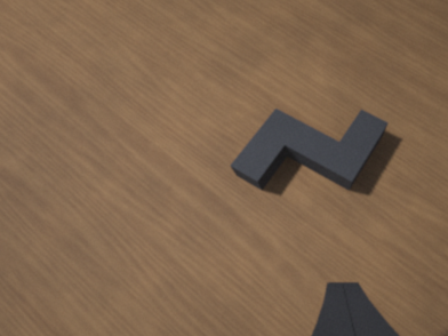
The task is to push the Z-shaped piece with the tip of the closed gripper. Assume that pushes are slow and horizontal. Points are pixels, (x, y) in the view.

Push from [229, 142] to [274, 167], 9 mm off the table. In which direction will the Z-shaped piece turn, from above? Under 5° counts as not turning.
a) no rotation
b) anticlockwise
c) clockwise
b
